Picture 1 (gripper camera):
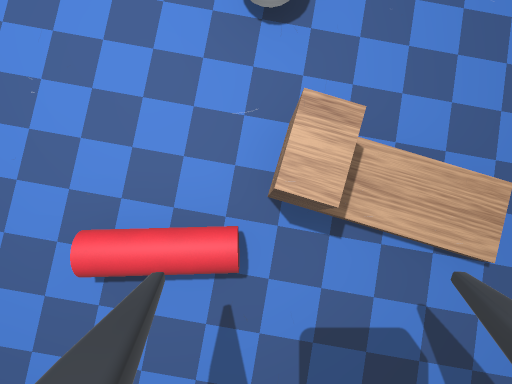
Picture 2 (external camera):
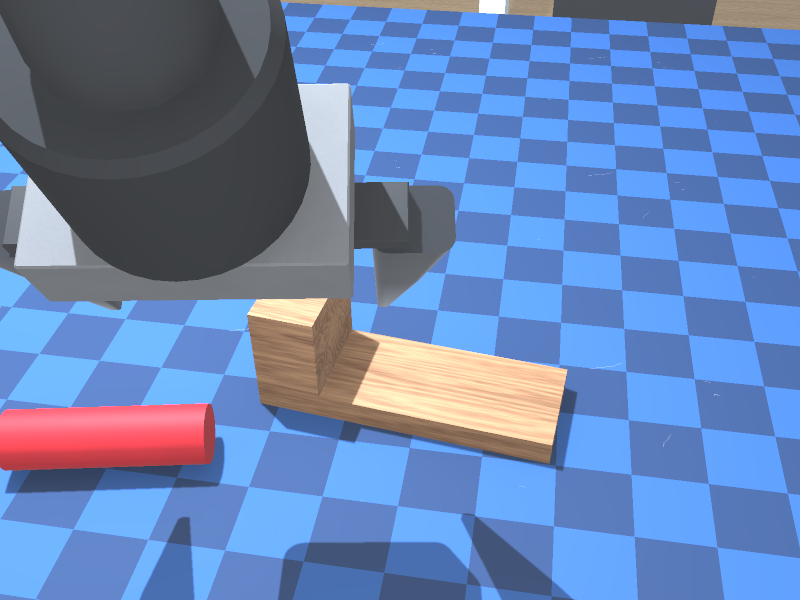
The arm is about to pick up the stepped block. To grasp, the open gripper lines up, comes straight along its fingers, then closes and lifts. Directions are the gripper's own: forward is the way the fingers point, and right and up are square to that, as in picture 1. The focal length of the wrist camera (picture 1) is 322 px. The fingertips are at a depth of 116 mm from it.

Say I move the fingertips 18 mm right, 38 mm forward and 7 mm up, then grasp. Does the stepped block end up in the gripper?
No
